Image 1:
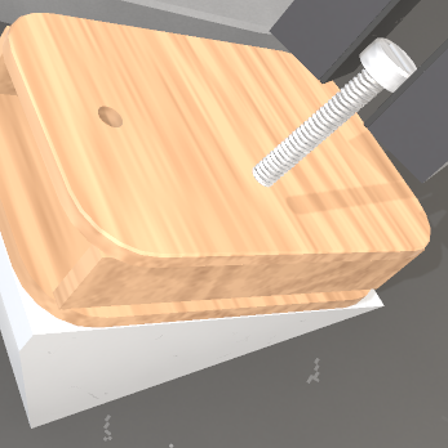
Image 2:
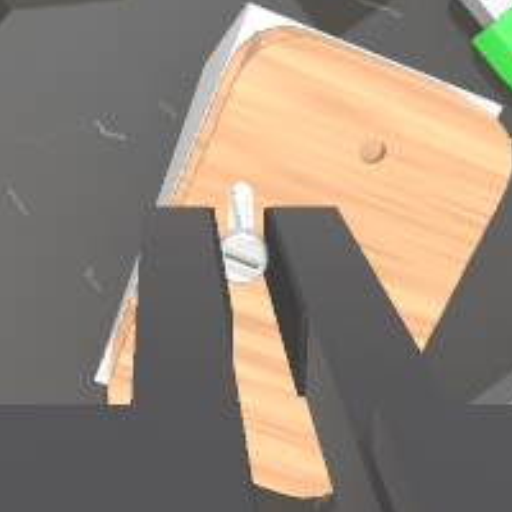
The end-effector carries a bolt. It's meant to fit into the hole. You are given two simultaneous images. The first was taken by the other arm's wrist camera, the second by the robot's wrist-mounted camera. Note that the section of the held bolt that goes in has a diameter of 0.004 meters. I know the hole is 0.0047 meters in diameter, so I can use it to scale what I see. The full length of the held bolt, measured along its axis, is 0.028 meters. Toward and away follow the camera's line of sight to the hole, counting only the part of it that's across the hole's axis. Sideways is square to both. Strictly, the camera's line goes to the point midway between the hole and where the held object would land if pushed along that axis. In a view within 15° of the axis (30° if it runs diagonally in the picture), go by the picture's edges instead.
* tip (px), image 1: [261, 177]
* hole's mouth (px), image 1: [110, 116]
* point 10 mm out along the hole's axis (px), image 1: [140, 74]
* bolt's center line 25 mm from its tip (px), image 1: [384, 69]
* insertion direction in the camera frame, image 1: [-0.45, 0.66, 0.59]
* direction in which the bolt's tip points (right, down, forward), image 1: [-0.54, 0.62, 0.56]
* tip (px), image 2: [240, 193]
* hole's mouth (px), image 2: [372, 151]
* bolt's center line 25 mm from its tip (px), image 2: [241, 253]
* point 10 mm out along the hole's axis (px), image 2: [384, 165]
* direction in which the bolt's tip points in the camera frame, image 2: [0.07, -0.36, 0.93]
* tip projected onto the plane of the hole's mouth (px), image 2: [235, 176]
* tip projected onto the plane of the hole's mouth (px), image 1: [222, 218]

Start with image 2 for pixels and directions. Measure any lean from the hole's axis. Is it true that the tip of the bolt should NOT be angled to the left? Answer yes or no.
no

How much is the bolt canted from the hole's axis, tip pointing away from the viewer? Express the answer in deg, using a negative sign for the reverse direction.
-2

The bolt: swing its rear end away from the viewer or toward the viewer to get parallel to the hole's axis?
toward
